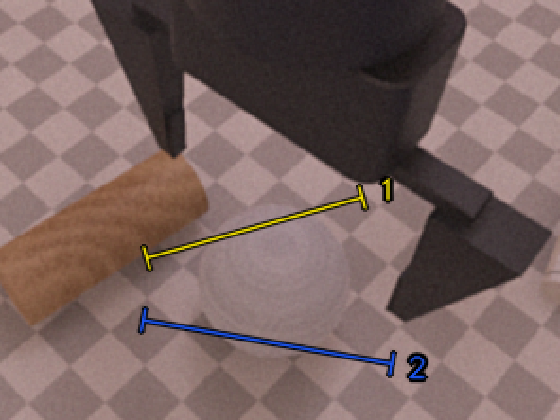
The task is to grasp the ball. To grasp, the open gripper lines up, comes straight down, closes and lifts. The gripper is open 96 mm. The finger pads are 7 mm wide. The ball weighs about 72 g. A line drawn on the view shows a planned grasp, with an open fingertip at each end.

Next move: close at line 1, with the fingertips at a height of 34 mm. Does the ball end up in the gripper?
No
